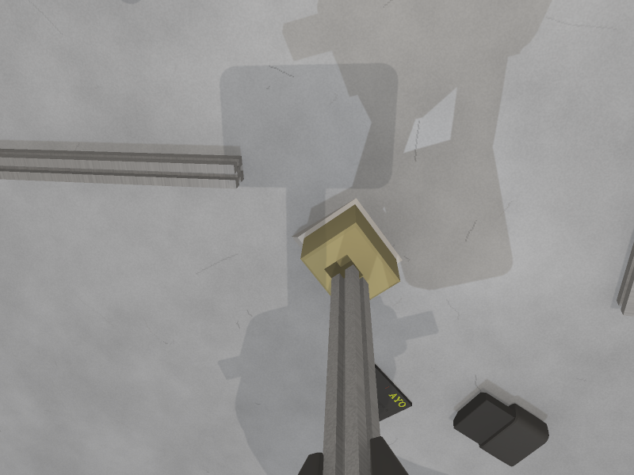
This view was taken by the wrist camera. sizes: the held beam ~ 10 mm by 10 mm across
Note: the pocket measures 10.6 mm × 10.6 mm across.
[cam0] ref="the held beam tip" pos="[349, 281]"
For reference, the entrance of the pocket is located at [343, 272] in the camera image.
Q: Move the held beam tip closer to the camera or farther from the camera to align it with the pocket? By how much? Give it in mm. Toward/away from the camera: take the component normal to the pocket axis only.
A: 2.8 mm closer
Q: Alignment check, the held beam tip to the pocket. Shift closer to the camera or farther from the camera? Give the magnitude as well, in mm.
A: 2.8 mm closer
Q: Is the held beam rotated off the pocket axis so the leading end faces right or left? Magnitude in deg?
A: 0 degrees
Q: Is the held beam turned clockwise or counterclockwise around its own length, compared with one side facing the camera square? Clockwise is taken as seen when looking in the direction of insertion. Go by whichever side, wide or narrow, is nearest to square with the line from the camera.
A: Counterclockwise
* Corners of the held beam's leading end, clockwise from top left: [331, 278], [353, 264], [368, 284], [346, 297]
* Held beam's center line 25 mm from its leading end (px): [350, 314]
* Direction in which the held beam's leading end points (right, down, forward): [0.05, -0.39, 0.92]
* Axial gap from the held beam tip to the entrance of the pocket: 1.8 mm
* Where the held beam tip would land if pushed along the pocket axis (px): [349, 278]
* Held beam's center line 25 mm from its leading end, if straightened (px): [350, 314]
